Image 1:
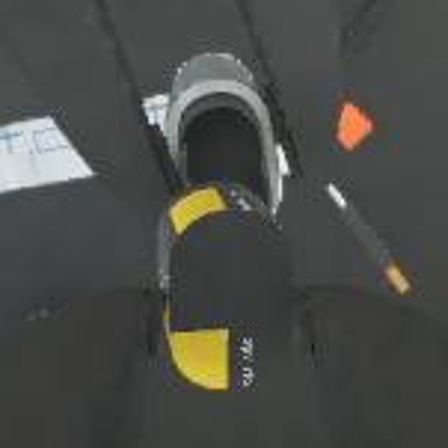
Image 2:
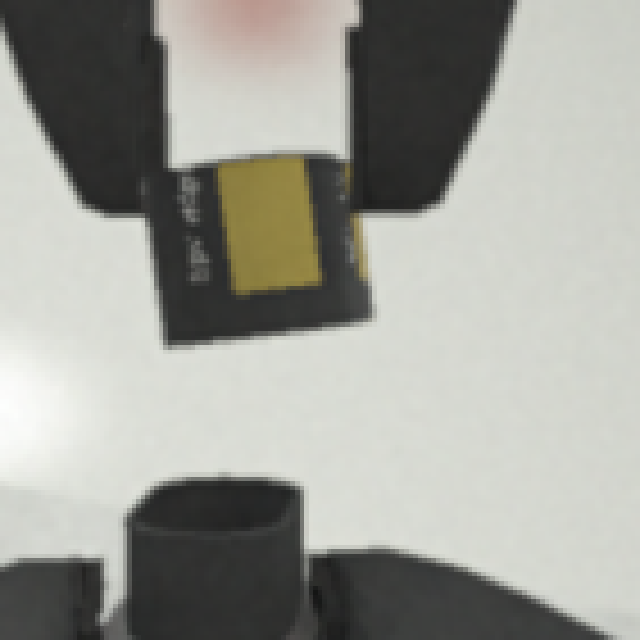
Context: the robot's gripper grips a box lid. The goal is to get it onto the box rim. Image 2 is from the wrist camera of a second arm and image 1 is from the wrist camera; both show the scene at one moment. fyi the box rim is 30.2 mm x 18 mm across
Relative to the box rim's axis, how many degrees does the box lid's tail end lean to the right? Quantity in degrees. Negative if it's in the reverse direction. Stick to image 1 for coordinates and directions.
8
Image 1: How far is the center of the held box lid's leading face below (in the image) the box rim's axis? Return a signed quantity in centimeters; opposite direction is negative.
1.55
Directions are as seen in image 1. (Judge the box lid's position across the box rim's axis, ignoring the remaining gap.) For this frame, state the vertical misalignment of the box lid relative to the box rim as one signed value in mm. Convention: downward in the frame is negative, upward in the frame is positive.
-15.5 mm
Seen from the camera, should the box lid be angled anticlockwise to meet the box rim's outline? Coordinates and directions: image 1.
Yes
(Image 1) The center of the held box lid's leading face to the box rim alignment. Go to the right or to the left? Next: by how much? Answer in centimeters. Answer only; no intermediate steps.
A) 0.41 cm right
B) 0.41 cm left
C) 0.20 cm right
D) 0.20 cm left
C
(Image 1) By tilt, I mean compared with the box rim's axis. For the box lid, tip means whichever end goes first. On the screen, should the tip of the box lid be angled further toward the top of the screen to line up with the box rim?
No
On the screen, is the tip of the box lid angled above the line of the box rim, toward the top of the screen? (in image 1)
Yes
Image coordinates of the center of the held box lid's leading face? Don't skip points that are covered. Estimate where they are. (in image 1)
(214, 264)
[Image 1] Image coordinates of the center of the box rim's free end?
(225, 169)
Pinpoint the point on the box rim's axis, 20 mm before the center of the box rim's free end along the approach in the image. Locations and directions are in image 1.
(228, 190)
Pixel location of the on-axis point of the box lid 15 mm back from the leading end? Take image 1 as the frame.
(227, 293)
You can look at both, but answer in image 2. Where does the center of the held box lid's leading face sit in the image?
(274, 333)
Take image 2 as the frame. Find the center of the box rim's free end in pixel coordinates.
(217, 503)
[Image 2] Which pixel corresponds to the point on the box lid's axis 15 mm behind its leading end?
(256, 208)
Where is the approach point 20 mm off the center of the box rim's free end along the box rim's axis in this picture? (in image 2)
(215, 322)
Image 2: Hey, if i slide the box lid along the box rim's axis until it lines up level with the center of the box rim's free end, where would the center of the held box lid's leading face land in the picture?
(275, 476)
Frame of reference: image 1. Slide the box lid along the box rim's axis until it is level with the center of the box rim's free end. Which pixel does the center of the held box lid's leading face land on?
(213, 240)
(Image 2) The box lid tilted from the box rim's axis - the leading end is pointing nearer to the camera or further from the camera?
Nearer
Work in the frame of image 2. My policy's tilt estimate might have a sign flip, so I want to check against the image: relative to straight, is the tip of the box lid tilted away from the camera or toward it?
The tip is tilted toward the camera.
